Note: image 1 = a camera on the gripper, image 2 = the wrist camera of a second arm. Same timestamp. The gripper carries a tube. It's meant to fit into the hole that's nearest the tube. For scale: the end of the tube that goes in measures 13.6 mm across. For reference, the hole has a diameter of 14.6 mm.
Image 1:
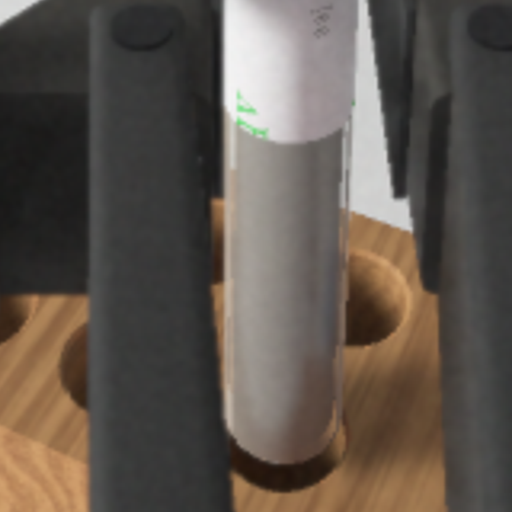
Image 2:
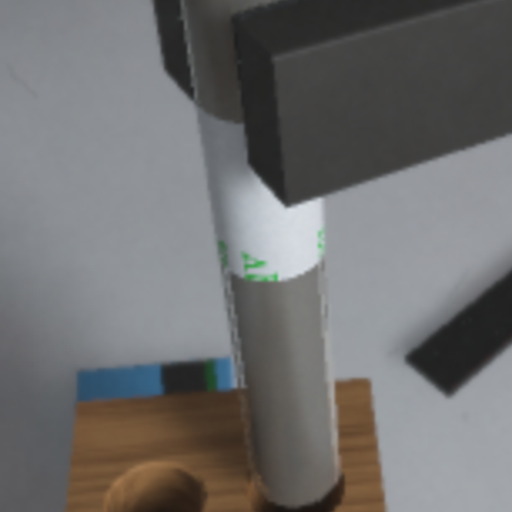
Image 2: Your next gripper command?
It's lined up and straight, so push it straight in.
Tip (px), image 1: (283, 416)
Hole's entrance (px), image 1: (282, 430)
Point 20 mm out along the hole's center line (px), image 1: (285, 303)
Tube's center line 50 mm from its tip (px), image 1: (290, 72)
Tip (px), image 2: (296, 474)
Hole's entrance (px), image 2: (295, 487)
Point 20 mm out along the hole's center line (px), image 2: (285, 402)
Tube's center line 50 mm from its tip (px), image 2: (269, 227)
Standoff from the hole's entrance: 3 mm
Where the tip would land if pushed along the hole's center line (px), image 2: (297, 486)
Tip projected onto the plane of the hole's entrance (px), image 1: (282, 434)
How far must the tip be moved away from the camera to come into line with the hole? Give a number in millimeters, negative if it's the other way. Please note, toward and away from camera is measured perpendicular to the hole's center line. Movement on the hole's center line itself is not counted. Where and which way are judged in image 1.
0
